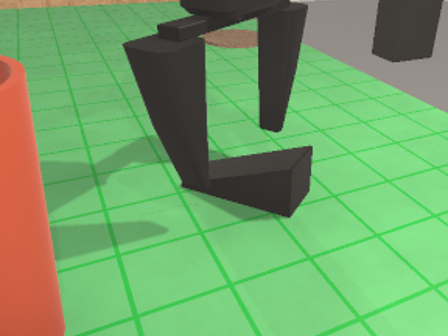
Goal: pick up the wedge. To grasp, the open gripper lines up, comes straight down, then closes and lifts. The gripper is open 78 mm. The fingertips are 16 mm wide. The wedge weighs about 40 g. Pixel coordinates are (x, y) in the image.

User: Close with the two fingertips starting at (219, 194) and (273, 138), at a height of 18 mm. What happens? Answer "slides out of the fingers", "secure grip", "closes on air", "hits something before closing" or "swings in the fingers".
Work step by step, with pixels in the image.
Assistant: Way in: clear.
The fingers overlap it by 4 mm from their tips.
Width at the pads: 32 mm
Once gripped, the pads press on it head-on.
Weight: about 40 g
Center of mass: (260, 178), 6 mm horizontally from the middle of where it's gripped
The pads can hold that.
Answer: secure grip
